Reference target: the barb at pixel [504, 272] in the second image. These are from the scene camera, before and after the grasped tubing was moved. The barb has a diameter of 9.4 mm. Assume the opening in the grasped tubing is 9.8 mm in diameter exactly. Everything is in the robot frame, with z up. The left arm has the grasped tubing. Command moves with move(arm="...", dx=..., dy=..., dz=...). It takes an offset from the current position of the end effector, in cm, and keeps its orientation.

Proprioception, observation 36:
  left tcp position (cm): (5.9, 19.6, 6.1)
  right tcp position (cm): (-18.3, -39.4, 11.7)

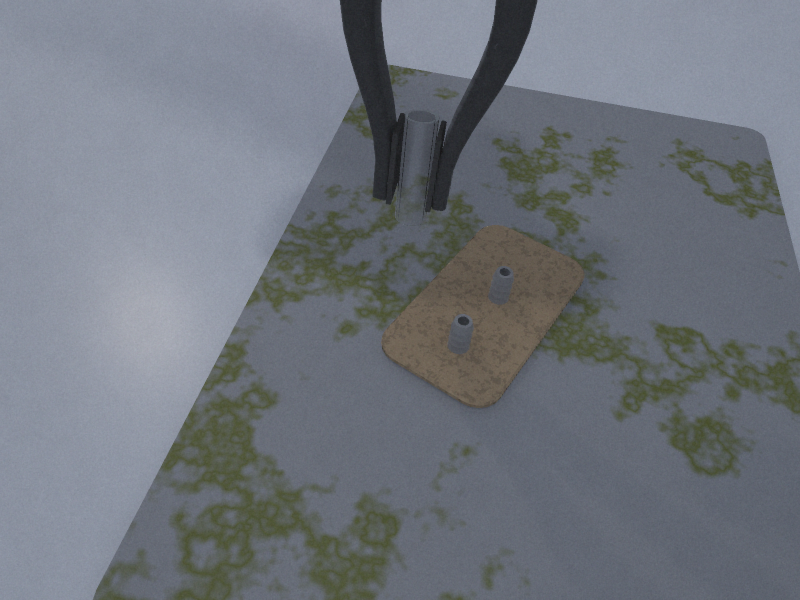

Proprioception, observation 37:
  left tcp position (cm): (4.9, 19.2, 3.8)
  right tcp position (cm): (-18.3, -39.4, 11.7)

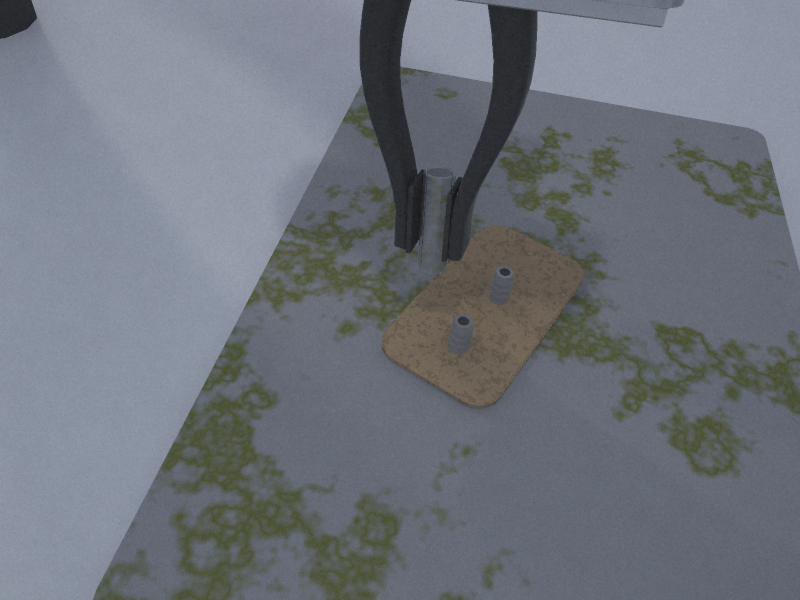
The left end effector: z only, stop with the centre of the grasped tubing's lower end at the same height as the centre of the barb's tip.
move(arm="left", dx=0.0, dy=0.0, dz=-0.8)

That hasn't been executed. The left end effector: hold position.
move(arm="left", dx=0.0, dy=0.0, dz=0.0)
